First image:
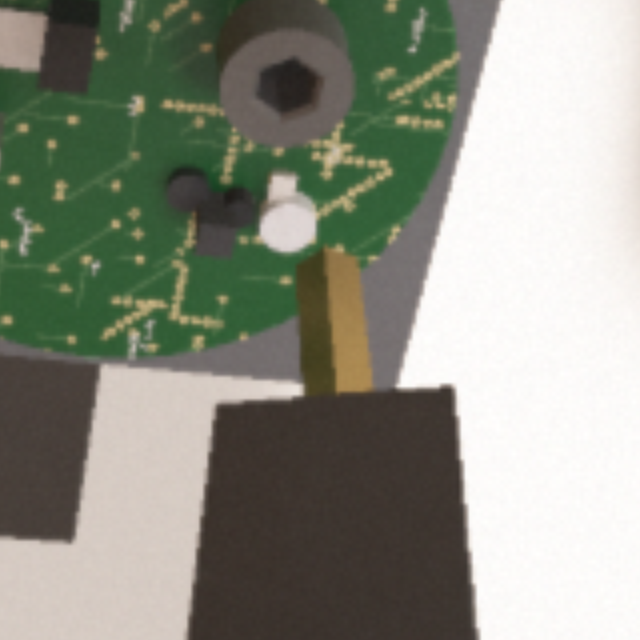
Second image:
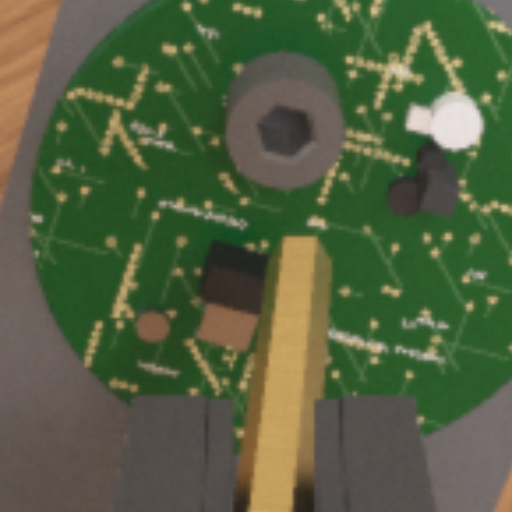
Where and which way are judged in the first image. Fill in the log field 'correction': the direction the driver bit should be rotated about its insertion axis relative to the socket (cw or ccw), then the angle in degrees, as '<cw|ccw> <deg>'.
cw 18
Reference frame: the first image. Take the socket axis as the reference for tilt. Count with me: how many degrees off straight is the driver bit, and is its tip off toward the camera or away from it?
6 degrees, away from the camera.
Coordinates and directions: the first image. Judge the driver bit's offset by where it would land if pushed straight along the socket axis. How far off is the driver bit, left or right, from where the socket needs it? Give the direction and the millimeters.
1.5 mm right
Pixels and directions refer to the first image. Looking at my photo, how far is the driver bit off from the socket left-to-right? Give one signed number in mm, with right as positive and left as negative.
+1.5 mm
